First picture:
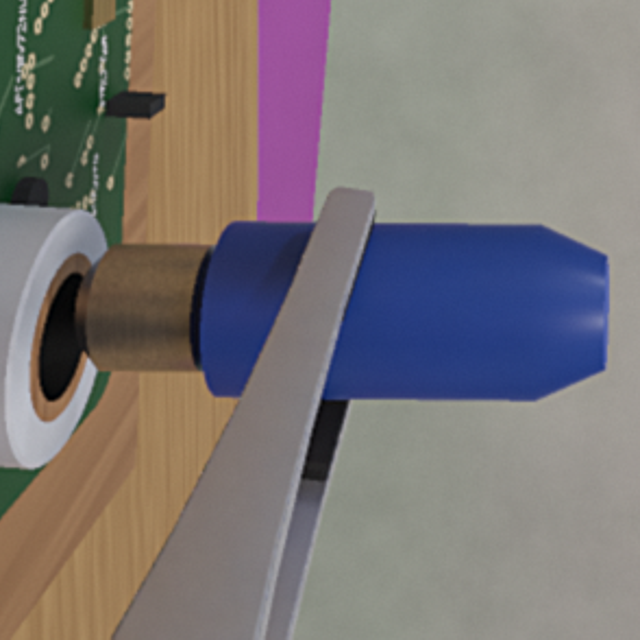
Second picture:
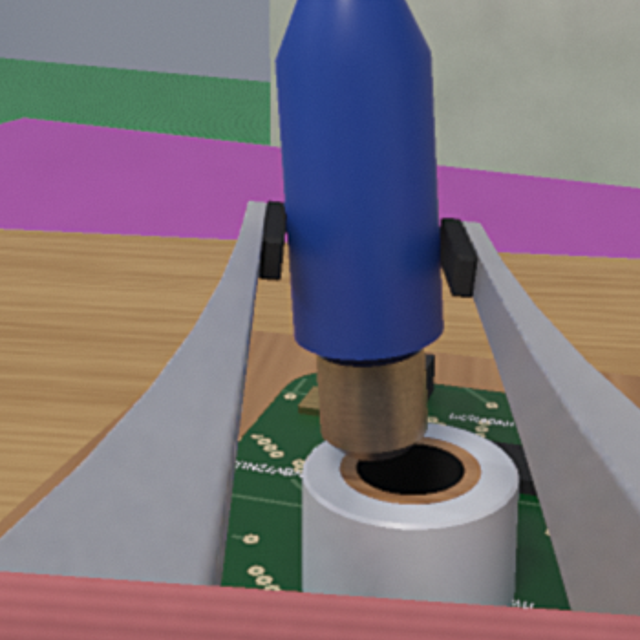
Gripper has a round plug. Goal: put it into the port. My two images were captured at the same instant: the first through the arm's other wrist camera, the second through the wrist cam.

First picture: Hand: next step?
Swing the round plug's back end 3 degrees down in the image and 2 degrees away from the camera, pivoting on its leading end. Shift the round plug 3 mm down in the image and 3 mm away from the camera. Then slide it straight in.
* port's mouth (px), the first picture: (64, 336)
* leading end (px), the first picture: (93, 306)
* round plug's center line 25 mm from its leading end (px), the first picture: (334, 309)
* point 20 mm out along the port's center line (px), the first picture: (256, 349)
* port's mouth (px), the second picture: (410, 468)
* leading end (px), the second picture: (375, 442)
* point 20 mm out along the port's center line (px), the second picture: (413, 308)
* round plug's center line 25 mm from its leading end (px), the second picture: (363, 238)
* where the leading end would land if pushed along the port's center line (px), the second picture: (375, 469)
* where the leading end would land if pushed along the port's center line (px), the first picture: (60, 304)
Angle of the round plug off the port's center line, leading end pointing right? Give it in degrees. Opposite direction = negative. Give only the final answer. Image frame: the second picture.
4
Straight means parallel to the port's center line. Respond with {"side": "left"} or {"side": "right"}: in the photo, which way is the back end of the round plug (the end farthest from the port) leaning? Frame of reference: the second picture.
{"side": "left"}
